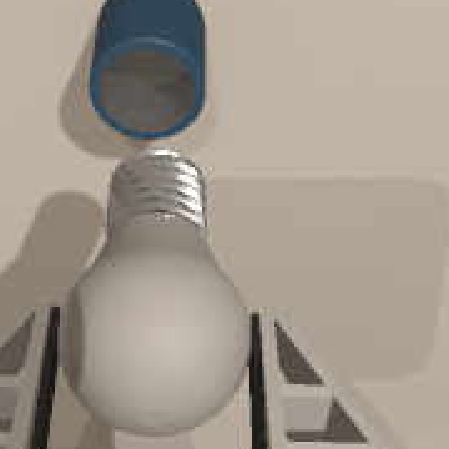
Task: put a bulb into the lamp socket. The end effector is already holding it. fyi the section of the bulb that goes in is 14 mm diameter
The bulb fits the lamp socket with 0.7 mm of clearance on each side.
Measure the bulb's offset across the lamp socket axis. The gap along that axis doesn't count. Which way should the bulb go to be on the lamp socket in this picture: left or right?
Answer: left
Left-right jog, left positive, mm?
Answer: 2.3 mm
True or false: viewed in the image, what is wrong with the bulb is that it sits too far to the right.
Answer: True
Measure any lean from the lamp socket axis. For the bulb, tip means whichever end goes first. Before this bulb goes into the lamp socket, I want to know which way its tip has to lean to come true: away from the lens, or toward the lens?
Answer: Away from the lens
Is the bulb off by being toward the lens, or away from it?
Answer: Toward the lens, 0.9 mm.
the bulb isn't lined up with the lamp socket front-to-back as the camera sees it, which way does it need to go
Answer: back, away from the camera
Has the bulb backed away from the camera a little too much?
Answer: No
